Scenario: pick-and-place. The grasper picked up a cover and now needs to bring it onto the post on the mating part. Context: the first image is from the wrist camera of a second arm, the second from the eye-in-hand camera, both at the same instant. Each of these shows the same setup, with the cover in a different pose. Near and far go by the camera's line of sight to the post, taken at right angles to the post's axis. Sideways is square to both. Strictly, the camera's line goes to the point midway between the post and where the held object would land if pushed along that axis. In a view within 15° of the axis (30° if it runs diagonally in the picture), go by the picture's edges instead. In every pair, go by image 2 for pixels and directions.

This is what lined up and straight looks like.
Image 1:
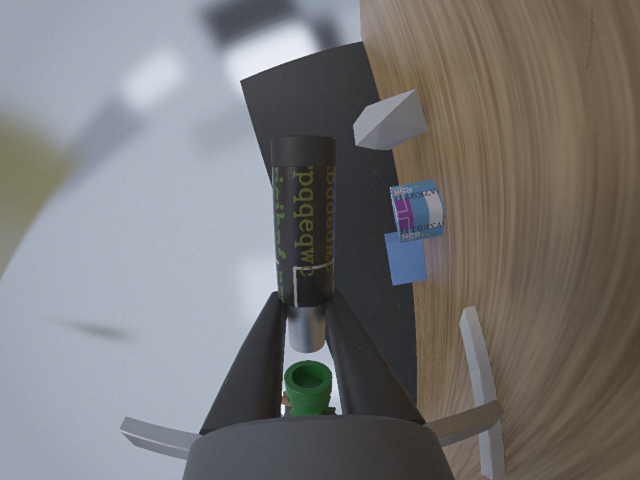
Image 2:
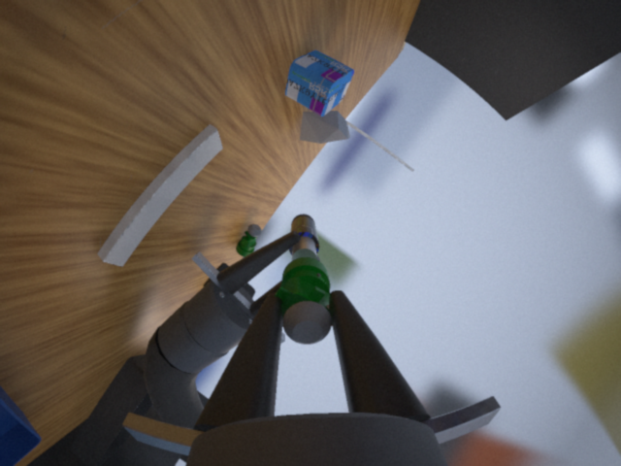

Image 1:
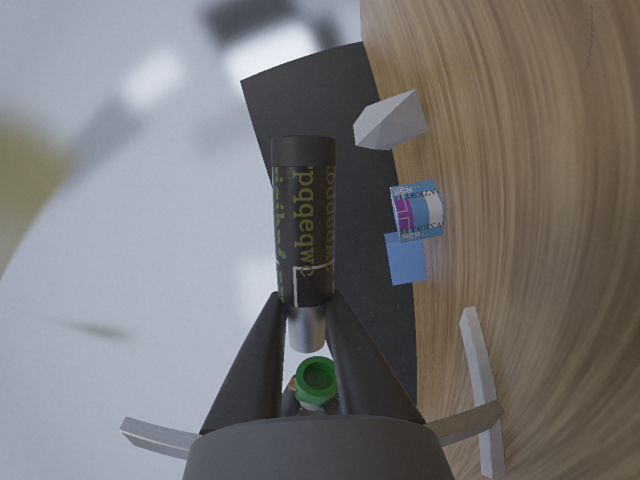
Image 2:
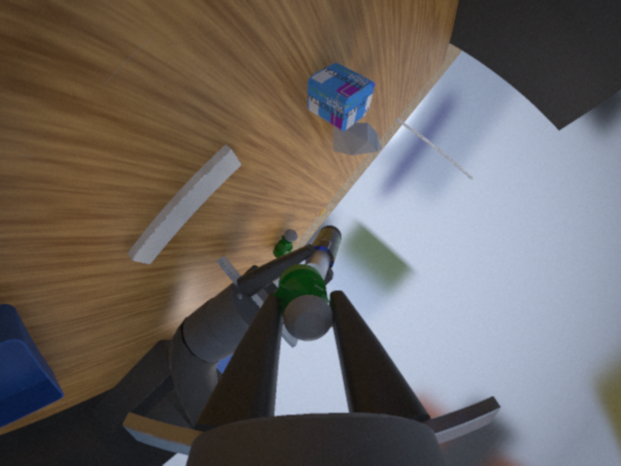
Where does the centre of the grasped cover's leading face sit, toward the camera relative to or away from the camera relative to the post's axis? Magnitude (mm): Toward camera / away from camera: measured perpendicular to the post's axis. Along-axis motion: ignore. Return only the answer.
Toward, 6.6 mm
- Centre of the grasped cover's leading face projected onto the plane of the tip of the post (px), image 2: (311, 265)
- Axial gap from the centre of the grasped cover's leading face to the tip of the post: 31.3 mm

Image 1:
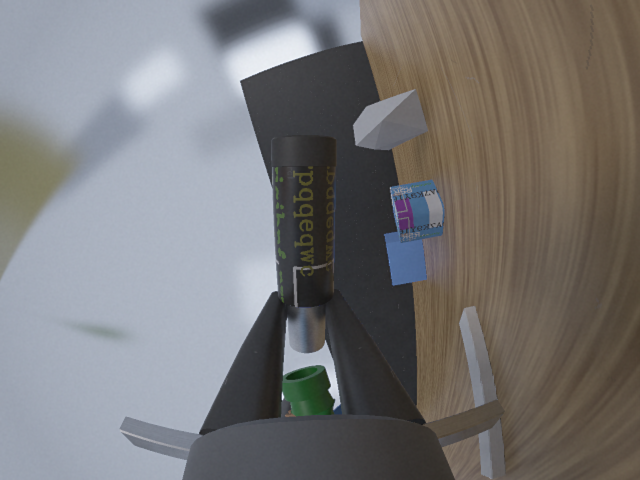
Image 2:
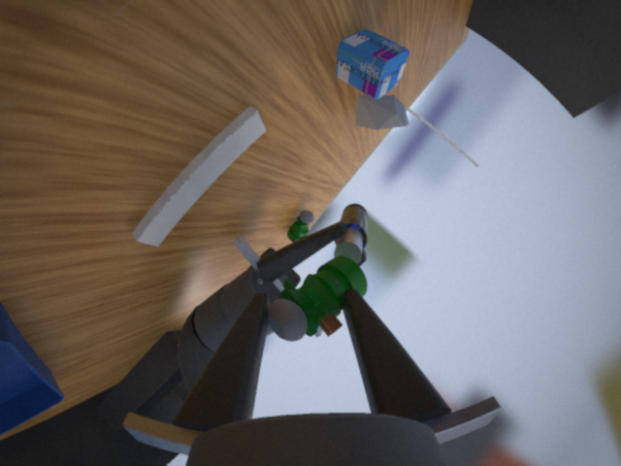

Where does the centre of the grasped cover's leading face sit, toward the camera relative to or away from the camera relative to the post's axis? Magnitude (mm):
Away, 2.9 mm
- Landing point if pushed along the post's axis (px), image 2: (350, 259)
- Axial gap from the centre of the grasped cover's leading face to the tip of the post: 24.4 mm

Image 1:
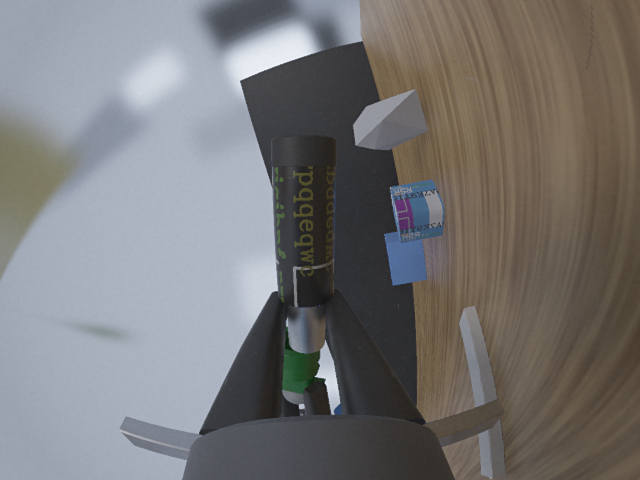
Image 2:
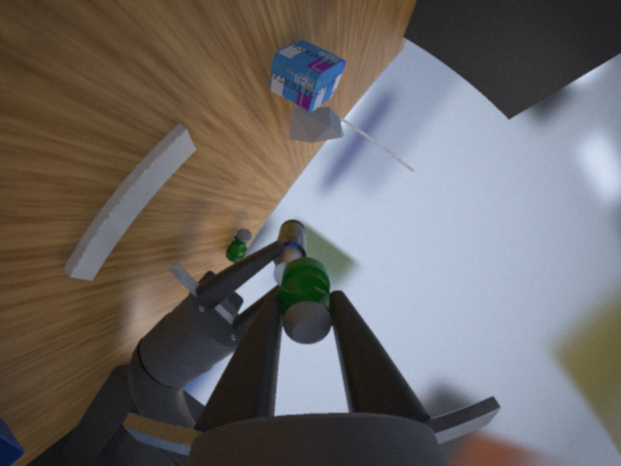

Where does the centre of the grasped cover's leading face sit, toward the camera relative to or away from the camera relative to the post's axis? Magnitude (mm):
Toward, 1.3 mm
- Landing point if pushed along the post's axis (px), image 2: (305, 273)
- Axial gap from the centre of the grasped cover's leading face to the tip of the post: 5.8 mm

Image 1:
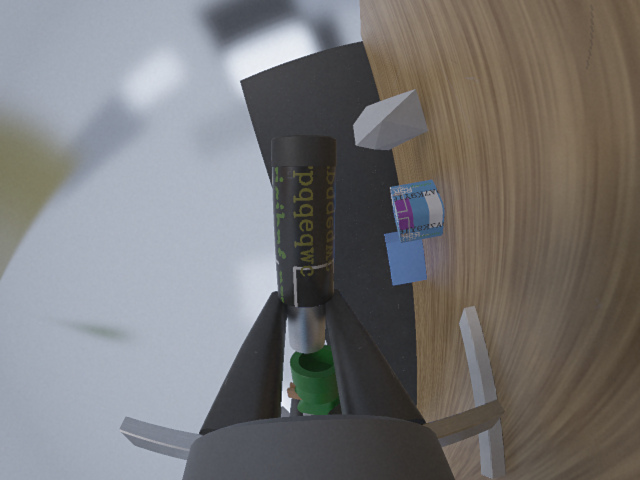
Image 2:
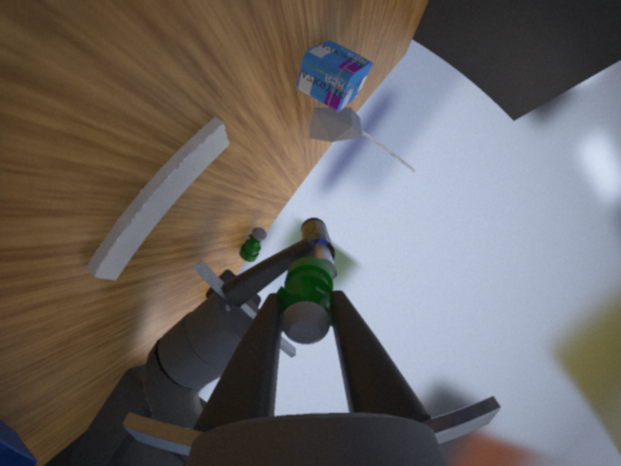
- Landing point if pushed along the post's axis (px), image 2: (309, 272)
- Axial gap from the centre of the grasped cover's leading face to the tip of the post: 7.5 mm

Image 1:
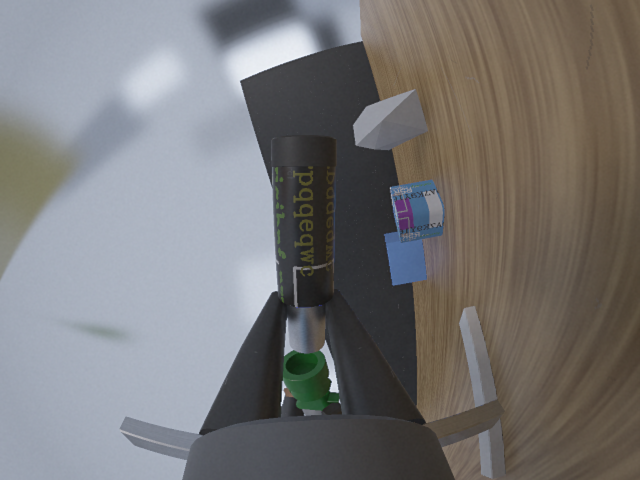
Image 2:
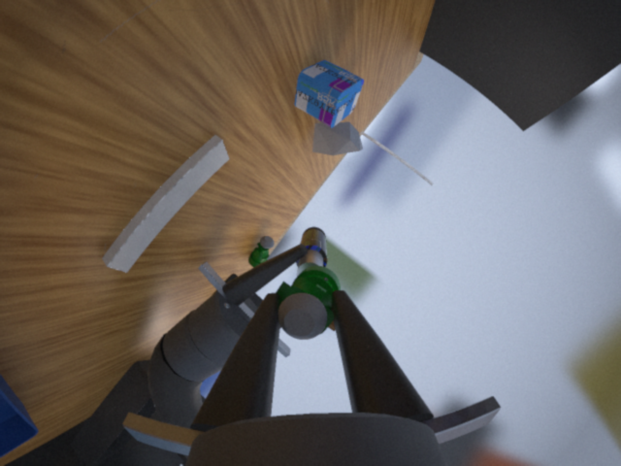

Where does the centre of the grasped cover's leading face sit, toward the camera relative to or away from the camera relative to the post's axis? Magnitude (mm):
Toward, 0.5 mm
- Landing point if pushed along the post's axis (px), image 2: (318, 274)
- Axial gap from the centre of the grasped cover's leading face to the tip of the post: 20.1 mm
